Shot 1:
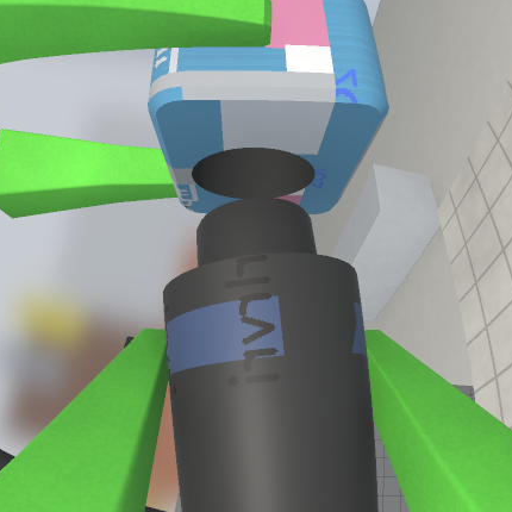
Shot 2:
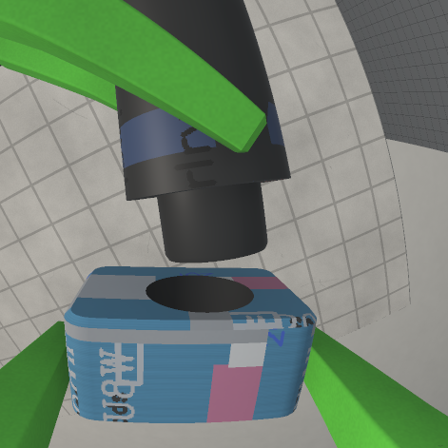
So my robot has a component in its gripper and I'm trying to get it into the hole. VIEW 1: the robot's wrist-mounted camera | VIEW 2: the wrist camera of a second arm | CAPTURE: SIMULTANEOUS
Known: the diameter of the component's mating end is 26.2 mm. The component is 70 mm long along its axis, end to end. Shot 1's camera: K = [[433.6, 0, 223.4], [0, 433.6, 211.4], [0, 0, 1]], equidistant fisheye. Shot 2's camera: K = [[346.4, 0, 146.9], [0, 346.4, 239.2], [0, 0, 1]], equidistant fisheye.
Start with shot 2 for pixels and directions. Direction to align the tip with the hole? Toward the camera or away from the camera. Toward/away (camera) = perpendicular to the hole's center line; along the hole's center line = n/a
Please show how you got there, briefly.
Shot 2: tip at [217, 251], hole at [199, 291]
Shot 1: tip at [253, 225], hole at [253, 176]
Let g be the gap along the axis, d the offset away from shot 2's camera, and s the offset to the right in shot 2
s ≈ 3.8 mm
In shot 2 it looks 10.1 mm out along the axis: 0.94 g + 0.34 d - 0.01 s = 10.1
In shot 1 it looks 0.1 mm across the axis (right is positive): 0.98 d - 0.2 s = 0.1
Solving: g = 10.5 mm, d = 0.9 mm
=> Toward
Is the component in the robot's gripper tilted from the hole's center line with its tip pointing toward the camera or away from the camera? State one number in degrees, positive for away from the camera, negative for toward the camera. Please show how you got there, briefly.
If it were straight, the component would be seen about 77° from end-on
It's seen about 81° from end-on
Its tail end leans 81 - 77 = 4° away from the camera, so its tip points toward the camera
=> -4
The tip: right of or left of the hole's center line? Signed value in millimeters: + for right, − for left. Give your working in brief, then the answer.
Tip at [217, 251], hole at [199, 291]
Gap along the axis ≈ 10.5 mm
Pushed straight in, it lands at [214, 291]
Its miss has a component of 14.6 px right
Scale that way ≈ 3.83 px/mm
Offset = 14.6 / 3.83 = 3.8 mm
=> 3.8
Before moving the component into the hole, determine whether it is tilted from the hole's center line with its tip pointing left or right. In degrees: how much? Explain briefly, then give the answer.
Tip at [217, 251]
50 mm back along its center line: [186, 61]
If it were straight, that would be at [220, 55]
The difference has a component of 34.4 px left
At about 3.92 px/mm, that's 34.4 / 3.92 = 8.8 mm
Its tail end leans asin(8.8 / 50) = 10° that way, so its tip points right
=> Right, 10 deg
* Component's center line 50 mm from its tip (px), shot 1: [275, 454]
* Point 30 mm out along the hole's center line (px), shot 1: [253, 309]
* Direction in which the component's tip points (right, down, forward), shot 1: [-0.06, -0.87, 0.49]
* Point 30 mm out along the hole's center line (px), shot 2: [204, 173]
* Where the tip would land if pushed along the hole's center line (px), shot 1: [253, 183]
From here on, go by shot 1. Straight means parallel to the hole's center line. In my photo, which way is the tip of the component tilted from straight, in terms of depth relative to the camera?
Away from the camera
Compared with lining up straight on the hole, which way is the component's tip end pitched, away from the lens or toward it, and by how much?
Away from the lens, 9°
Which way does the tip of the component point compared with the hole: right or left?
Left
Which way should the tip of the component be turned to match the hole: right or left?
Right
